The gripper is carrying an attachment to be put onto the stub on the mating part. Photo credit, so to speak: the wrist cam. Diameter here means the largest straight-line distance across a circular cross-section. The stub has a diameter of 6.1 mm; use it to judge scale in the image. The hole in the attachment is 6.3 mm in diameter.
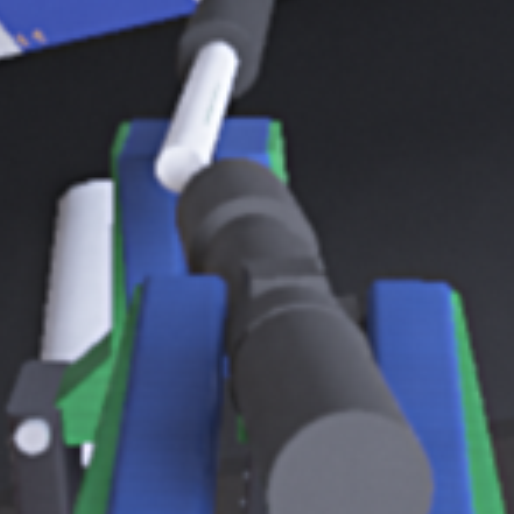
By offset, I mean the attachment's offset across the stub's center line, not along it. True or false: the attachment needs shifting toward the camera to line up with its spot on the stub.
True

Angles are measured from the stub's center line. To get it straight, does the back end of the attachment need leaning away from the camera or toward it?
Away from the camera

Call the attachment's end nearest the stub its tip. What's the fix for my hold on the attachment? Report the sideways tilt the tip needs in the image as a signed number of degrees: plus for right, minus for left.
8°

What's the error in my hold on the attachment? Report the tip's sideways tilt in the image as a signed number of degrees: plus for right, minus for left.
-8°

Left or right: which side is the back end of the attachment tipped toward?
Right

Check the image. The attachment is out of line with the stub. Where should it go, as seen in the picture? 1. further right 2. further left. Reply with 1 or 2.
2
